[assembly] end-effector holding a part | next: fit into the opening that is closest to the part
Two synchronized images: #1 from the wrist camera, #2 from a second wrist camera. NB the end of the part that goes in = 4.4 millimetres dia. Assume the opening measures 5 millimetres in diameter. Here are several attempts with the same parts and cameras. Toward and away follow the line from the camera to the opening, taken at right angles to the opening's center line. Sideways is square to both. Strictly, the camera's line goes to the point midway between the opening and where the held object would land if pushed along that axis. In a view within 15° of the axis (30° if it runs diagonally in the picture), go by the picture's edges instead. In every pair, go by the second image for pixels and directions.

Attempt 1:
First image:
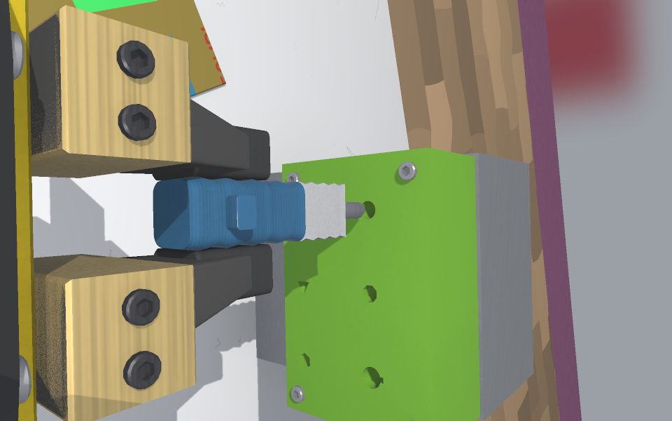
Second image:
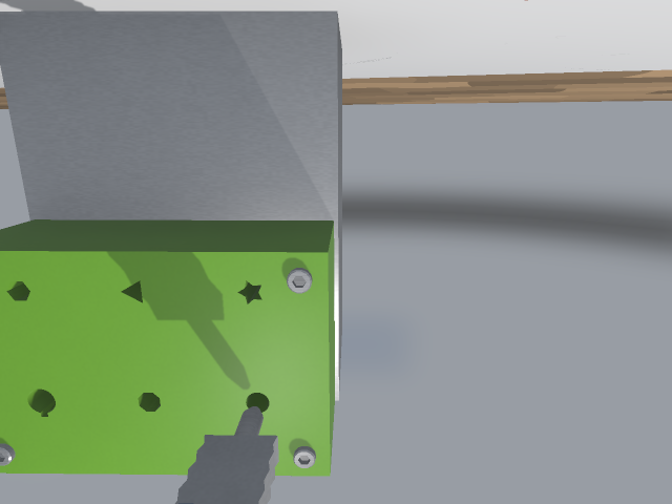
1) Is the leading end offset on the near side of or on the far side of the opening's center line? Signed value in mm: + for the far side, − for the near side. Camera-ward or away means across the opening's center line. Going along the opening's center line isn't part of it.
0.0
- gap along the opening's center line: 2.7 mm

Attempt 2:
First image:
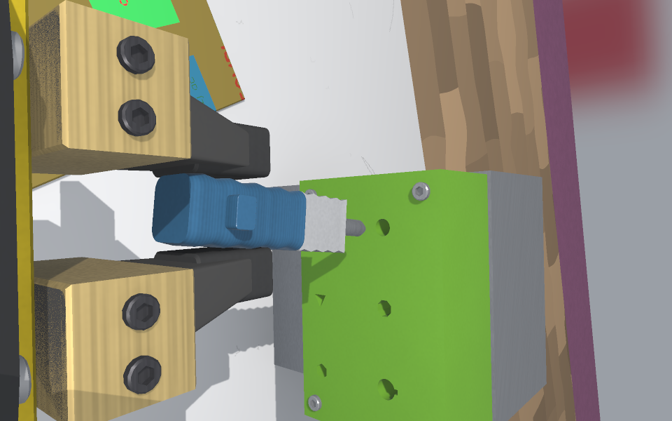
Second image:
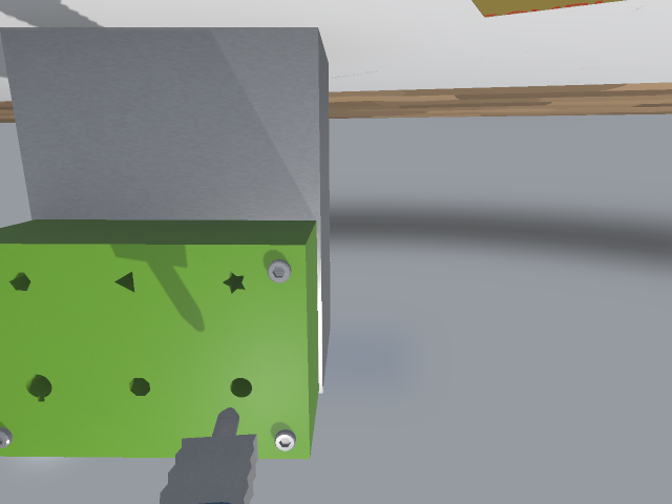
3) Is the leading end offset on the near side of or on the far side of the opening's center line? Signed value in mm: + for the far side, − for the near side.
-0.1
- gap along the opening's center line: 9.2 mm

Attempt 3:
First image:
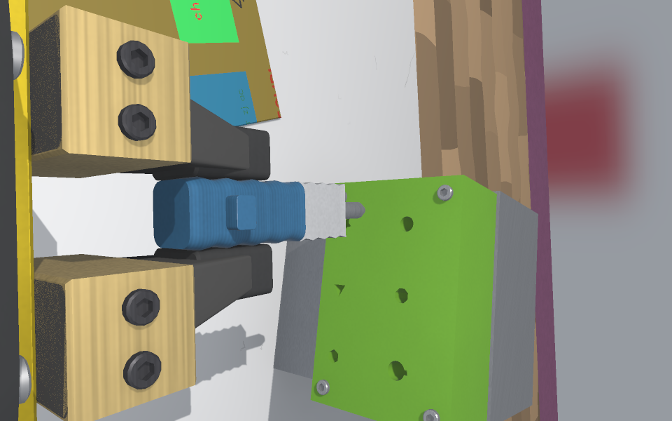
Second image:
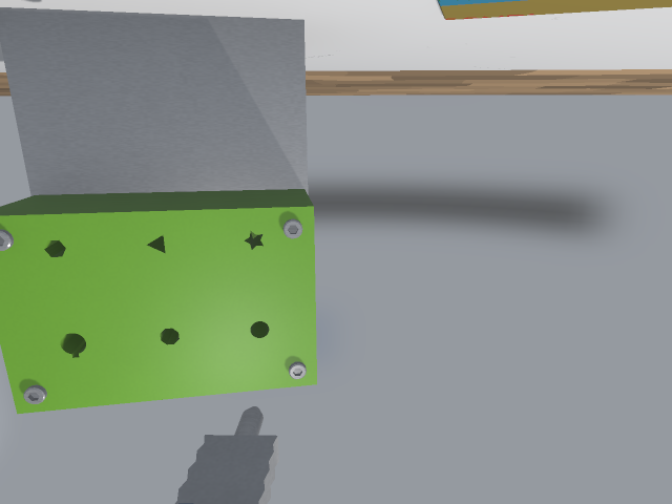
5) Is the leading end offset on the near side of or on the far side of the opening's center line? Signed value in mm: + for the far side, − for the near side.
3.3
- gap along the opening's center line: 30.0 mm

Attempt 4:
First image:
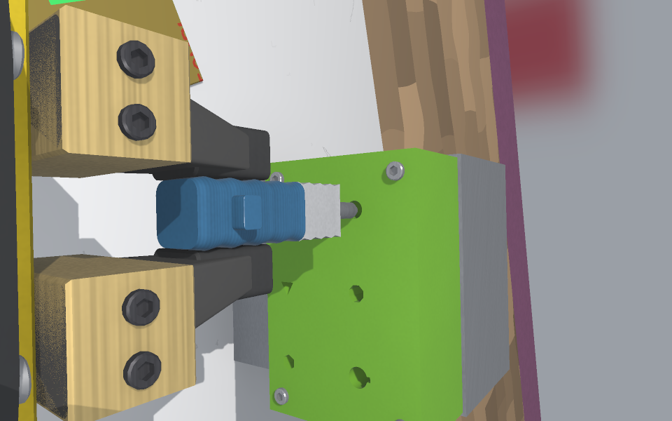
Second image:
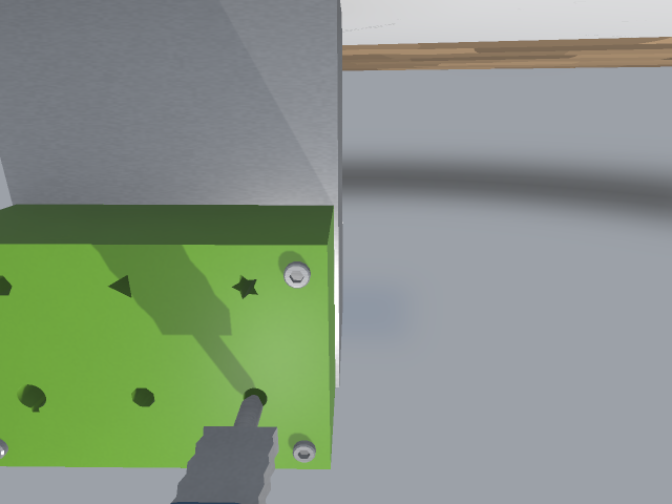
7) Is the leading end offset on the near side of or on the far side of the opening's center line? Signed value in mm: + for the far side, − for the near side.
0.2
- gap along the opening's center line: 0.2 mm

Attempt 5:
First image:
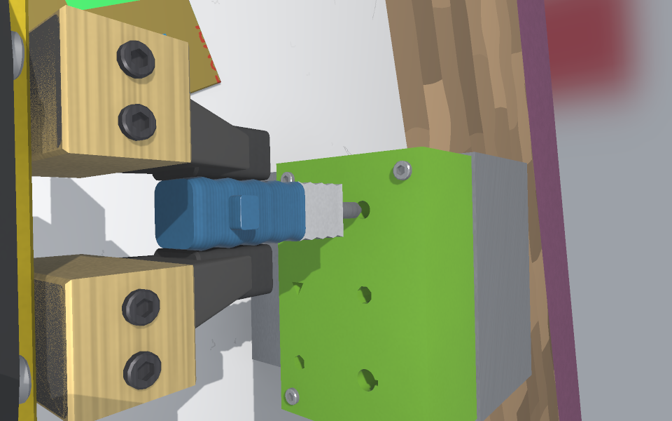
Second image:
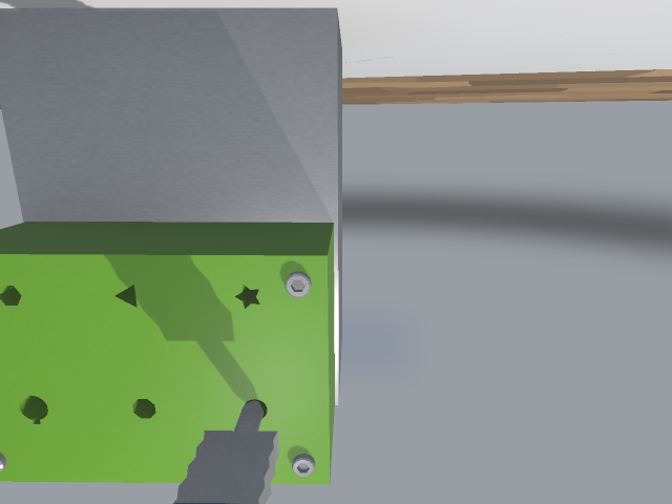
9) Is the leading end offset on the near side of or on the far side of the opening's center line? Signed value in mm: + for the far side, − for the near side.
-1.2
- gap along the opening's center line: 0.2 mm
